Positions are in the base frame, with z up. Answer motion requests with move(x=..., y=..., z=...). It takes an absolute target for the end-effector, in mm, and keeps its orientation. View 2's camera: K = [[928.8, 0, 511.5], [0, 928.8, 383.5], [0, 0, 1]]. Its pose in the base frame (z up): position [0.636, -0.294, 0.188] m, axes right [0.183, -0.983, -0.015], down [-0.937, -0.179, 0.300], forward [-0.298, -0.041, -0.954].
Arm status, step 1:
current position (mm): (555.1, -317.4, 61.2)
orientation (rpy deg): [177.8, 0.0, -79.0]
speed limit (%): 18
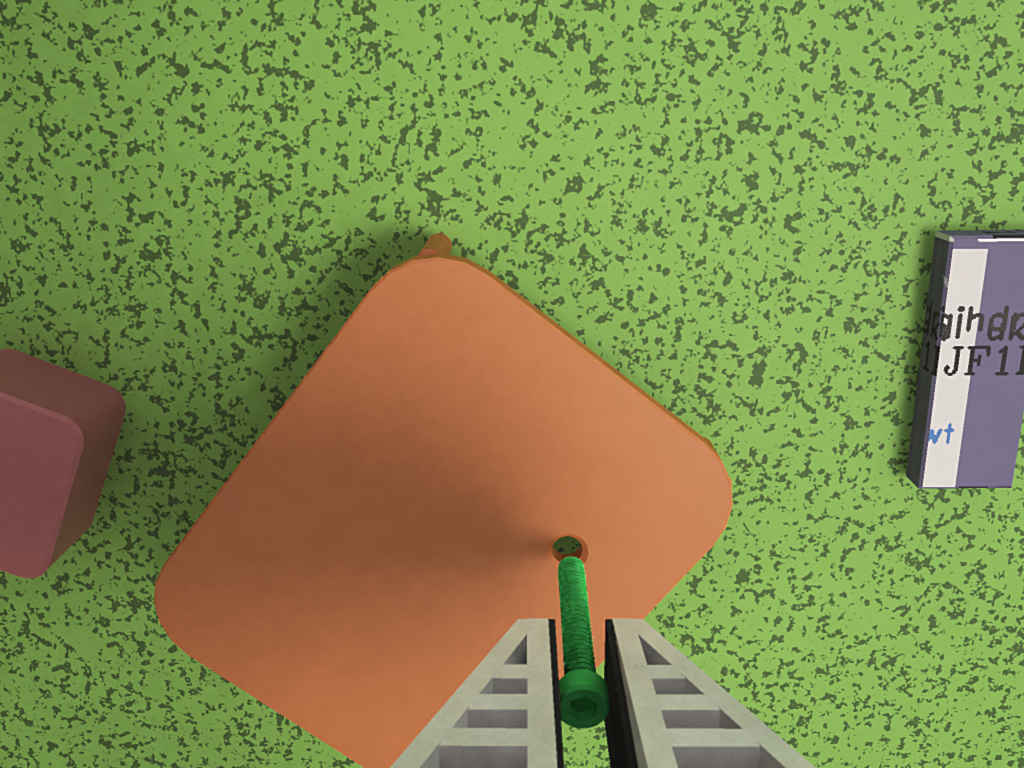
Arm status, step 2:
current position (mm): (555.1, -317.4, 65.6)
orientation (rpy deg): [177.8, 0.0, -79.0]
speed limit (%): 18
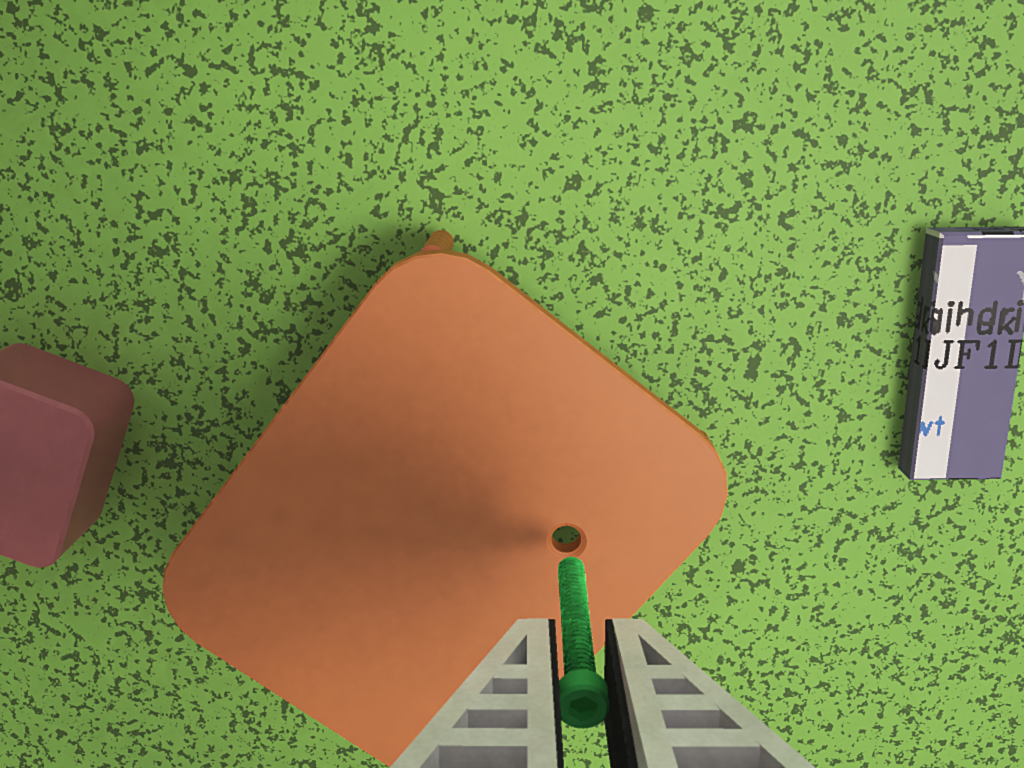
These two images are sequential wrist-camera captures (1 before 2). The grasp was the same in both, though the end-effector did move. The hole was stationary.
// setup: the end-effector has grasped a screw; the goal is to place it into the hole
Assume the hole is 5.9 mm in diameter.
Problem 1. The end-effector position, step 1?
(555.1, -317.4, 61.2)
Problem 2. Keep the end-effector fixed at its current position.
move(x=555.1, y=-317.4, z=65.6)
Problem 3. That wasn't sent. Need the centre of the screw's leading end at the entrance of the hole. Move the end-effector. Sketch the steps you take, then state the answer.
Now at (555.1, -317.4, 65.6)
Move by (-0.9, 0.2, -11.9)
x: 555.1 - 0.9 = 554.2
y: -317.4 + 0.2 = -317.2
z: 65.6 - 11.9 = 53.7
Answer: move(x=554.2, y=-317.2, z=53.7)
